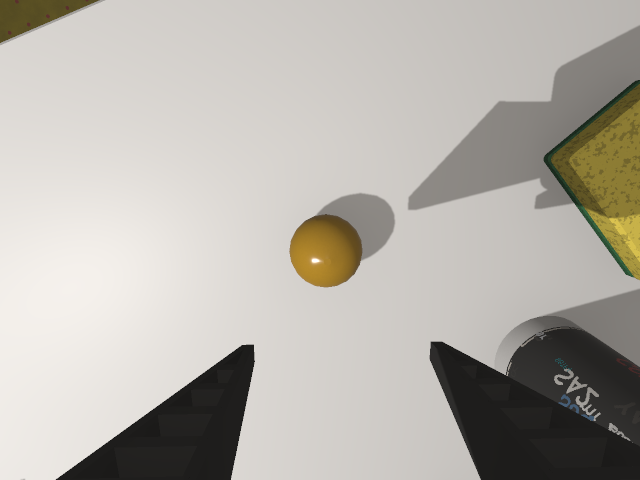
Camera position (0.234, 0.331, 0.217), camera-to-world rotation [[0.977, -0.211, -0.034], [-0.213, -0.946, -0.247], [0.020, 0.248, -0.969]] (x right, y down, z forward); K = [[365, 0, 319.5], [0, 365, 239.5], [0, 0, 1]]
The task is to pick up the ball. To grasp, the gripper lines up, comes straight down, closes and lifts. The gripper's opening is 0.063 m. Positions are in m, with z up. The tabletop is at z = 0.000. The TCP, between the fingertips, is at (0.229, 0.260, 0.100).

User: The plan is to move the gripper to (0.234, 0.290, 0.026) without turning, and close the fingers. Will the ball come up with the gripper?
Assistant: No
